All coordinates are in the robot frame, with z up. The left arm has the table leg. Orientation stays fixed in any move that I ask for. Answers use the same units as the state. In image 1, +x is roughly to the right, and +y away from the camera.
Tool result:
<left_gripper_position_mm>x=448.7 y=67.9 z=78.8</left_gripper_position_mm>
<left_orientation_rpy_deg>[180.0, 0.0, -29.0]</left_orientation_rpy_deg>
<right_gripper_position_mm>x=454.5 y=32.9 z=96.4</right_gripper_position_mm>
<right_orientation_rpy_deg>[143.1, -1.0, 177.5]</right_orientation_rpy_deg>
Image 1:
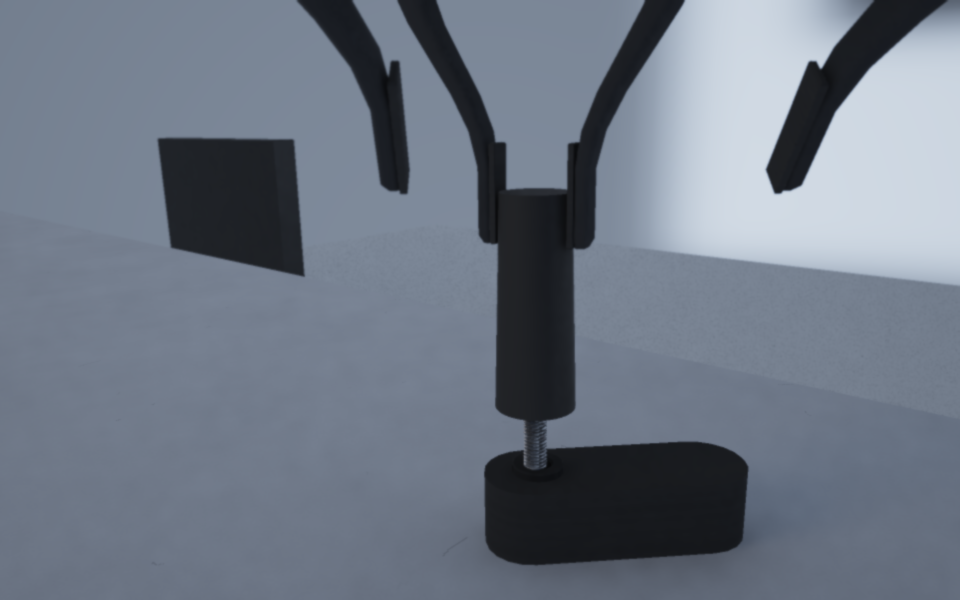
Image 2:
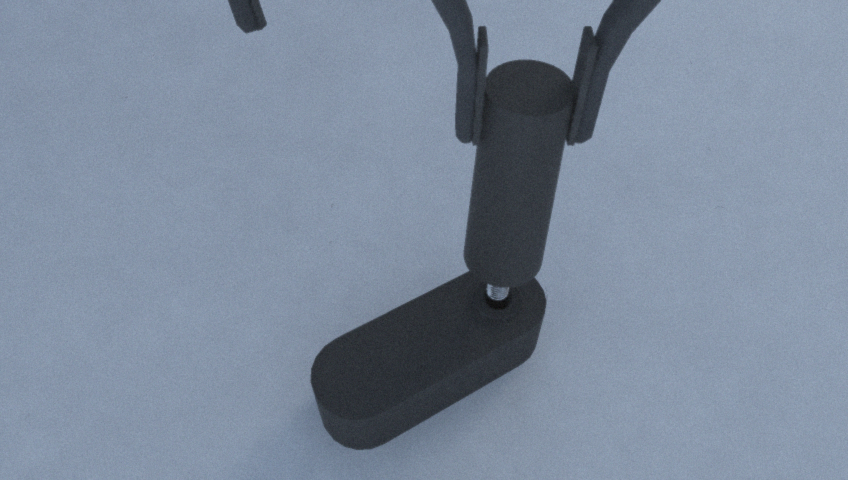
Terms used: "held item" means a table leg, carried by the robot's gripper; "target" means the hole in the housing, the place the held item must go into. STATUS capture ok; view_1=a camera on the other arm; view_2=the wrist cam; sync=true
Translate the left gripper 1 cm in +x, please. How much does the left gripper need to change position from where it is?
x=10.0 y=0.0 z=0.0

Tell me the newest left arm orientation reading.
[180.0, 0.0, -29.0]
